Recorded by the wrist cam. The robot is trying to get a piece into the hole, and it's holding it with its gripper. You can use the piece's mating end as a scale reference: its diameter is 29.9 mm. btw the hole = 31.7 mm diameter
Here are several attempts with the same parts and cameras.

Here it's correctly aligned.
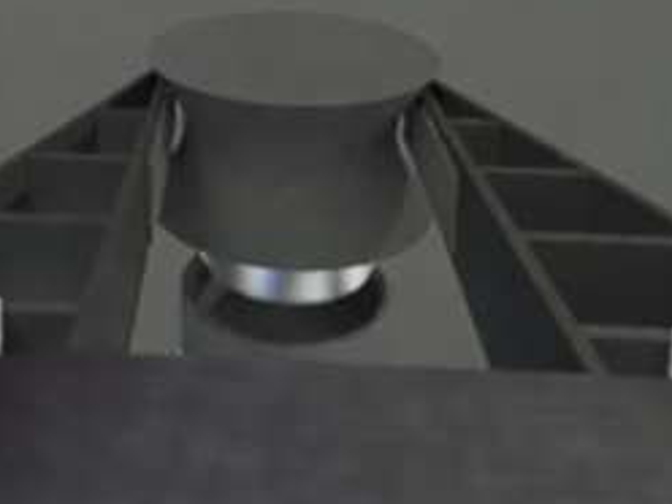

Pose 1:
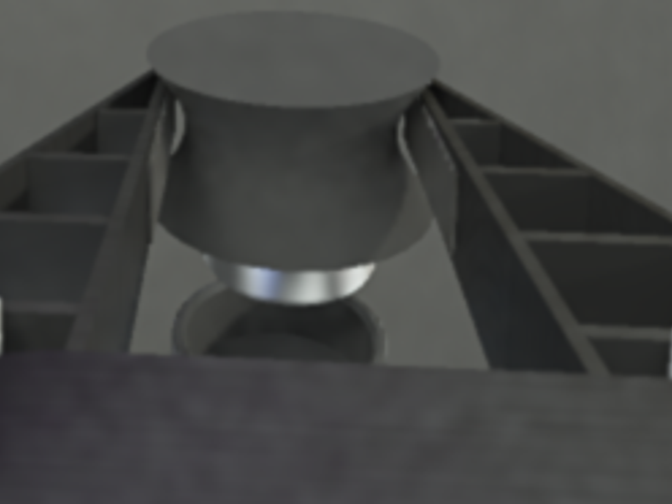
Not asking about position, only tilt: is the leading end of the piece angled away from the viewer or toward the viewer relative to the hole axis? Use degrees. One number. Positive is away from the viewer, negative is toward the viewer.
0

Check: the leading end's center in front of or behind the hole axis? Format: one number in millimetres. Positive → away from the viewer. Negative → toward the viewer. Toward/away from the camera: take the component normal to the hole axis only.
+2.9
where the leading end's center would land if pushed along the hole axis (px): x=286, y=319

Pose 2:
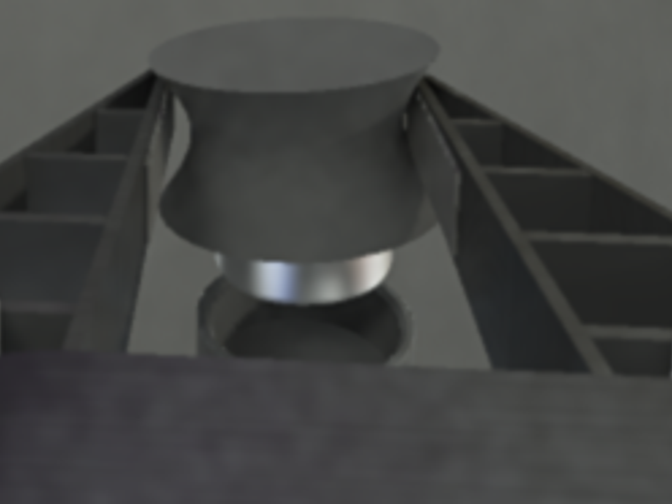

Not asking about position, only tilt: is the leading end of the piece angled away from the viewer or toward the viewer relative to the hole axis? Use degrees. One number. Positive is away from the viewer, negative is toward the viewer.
-3

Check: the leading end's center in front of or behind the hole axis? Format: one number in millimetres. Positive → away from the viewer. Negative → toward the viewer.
+2.9
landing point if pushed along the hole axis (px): x=302, y=302

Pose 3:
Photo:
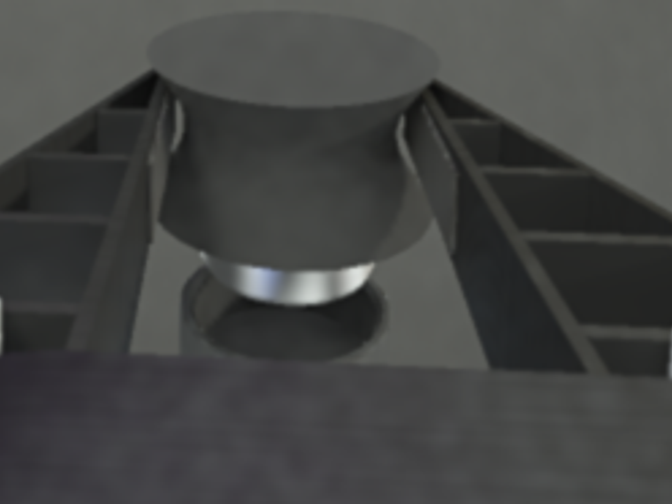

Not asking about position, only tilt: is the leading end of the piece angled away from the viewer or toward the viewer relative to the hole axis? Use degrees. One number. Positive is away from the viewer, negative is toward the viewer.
0

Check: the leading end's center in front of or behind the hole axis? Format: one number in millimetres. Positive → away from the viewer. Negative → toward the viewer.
0.0
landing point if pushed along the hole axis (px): x=285, y=300

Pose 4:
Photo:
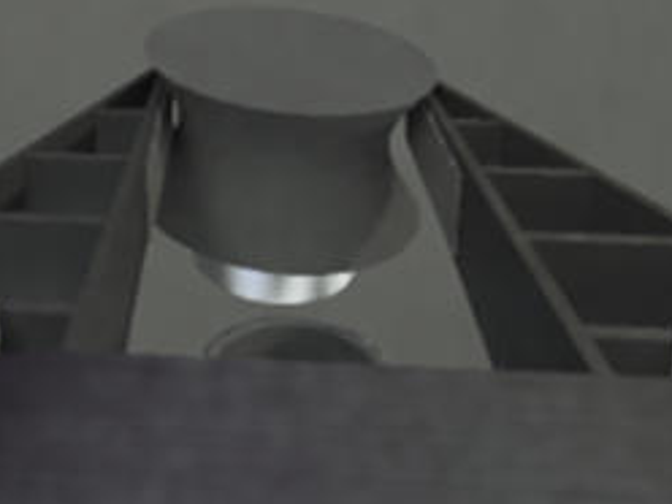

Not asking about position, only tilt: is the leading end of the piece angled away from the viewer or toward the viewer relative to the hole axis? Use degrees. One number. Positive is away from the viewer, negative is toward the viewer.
+2

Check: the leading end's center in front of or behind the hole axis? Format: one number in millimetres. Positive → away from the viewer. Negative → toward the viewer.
-2.3
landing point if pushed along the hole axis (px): x=269, y=381

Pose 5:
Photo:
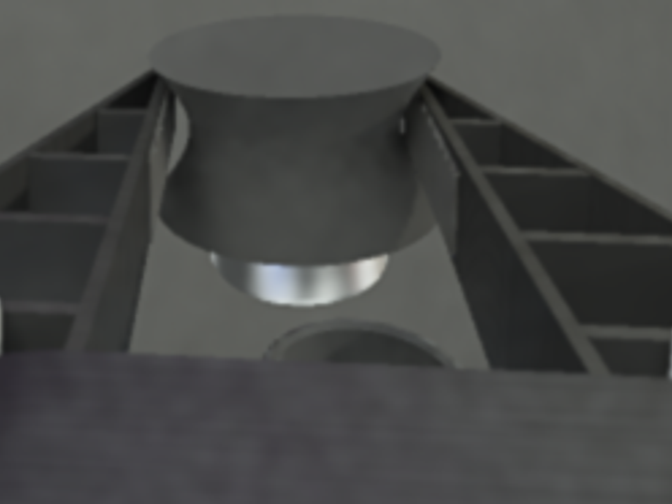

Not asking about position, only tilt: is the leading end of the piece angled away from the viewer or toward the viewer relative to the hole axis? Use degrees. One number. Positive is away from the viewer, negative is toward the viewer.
+2

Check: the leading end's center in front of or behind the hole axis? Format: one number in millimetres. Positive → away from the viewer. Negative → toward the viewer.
-3.9
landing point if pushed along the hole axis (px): x=296, y=380

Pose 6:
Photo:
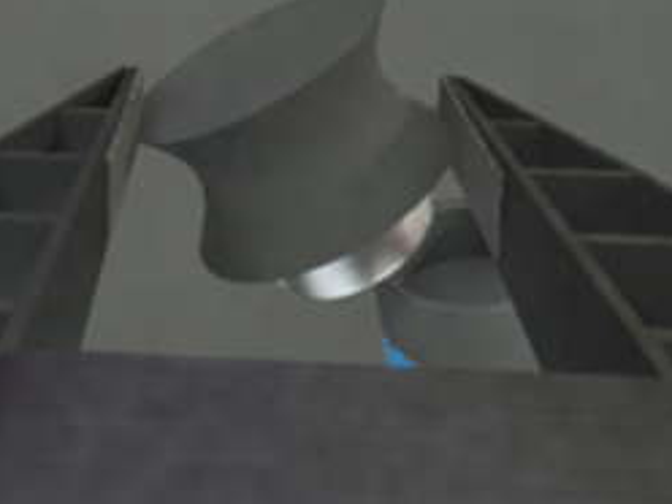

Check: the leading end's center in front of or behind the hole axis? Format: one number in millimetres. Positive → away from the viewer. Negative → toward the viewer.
-8.8
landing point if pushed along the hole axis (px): x=362, y=286

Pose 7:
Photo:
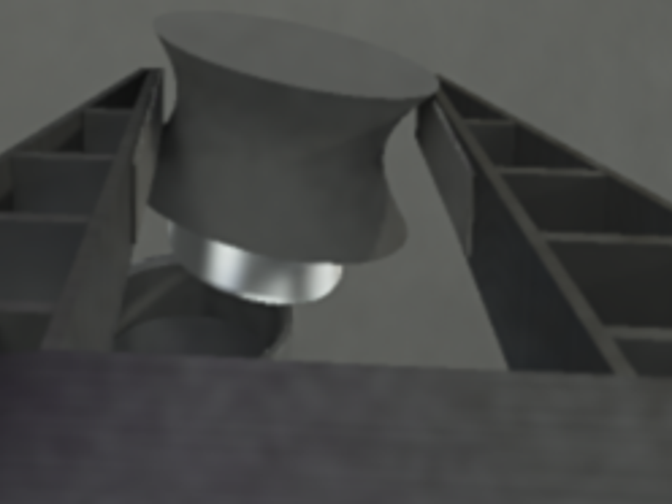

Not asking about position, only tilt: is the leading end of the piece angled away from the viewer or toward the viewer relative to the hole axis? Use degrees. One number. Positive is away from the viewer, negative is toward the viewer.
-5

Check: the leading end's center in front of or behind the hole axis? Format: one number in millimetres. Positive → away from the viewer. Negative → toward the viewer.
+1.7
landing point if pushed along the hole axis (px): x=251, y=305
